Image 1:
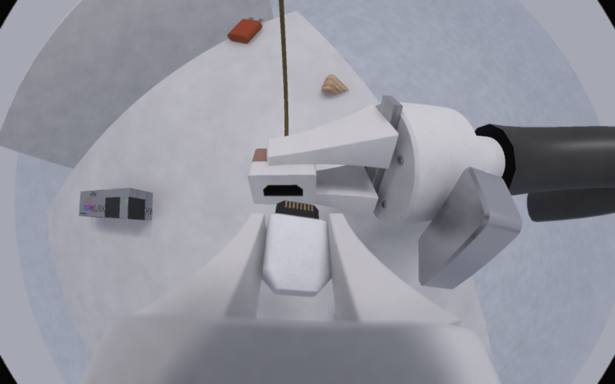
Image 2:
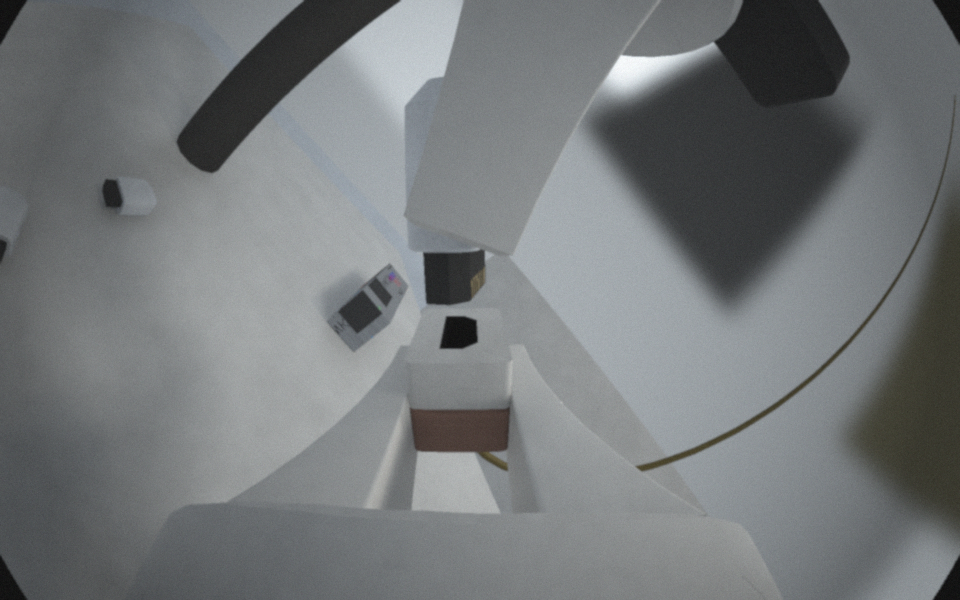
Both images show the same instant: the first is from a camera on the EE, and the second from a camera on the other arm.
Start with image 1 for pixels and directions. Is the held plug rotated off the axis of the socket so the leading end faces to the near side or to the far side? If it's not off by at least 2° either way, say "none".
none
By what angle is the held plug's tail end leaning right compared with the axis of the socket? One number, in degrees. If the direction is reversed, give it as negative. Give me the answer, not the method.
0
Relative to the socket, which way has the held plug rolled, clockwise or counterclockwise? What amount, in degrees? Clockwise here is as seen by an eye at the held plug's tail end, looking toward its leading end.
clockwise, 13°
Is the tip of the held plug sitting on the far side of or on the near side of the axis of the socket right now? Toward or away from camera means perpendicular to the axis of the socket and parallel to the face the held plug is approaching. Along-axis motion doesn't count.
near side
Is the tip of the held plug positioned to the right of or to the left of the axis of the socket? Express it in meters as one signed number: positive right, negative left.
0.0077
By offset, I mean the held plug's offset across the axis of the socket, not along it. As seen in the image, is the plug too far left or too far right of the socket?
Too far right
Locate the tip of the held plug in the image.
(297, 207)
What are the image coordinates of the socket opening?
(282, 190)
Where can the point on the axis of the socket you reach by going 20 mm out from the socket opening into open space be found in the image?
(280, 221)
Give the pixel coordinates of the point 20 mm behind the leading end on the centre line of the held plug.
(296, 244)
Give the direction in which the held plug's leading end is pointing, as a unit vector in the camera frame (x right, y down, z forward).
[-0.01, -0.73, 0.69]
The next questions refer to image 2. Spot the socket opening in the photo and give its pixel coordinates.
(460, 330)
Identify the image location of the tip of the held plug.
(460, 291)
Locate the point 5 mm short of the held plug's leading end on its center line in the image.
(459, 267)
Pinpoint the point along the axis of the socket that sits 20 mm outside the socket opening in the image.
(458, 246)
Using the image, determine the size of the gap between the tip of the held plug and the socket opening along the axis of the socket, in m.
0.0118 m
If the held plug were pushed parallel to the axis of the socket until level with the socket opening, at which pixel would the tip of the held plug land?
(461, 343)
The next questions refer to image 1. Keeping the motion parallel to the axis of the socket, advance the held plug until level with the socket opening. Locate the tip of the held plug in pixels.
(297, 189)
